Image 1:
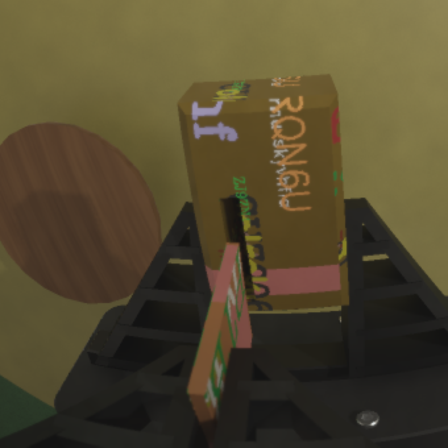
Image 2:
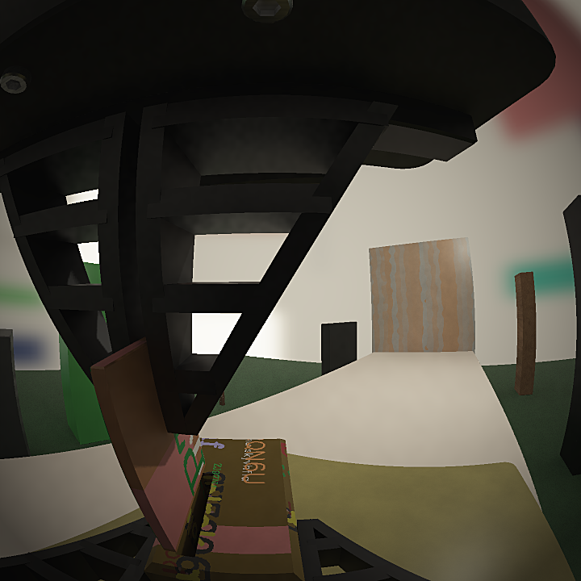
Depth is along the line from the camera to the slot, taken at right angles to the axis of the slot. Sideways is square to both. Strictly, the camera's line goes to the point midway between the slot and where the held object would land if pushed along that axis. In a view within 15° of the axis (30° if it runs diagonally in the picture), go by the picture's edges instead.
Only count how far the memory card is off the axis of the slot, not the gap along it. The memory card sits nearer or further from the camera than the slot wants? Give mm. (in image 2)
Nearer, 4 mm.
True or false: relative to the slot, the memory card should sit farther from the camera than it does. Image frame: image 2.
True
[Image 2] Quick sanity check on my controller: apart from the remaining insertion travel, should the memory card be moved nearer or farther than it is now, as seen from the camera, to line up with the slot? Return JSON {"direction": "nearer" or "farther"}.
{"direction": "farther"}
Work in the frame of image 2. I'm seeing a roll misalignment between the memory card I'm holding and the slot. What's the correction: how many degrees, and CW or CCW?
2.0° CCW
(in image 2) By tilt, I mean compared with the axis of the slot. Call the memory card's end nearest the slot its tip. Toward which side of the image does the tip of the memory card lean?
Right
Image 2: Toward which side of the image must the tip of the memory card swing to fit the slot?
Left
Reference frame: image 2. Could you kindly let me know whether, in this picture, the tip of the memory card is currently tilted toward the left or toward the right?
The tip is tilted toward the right.
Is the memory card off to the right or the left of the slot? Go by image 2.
It's off to the left.
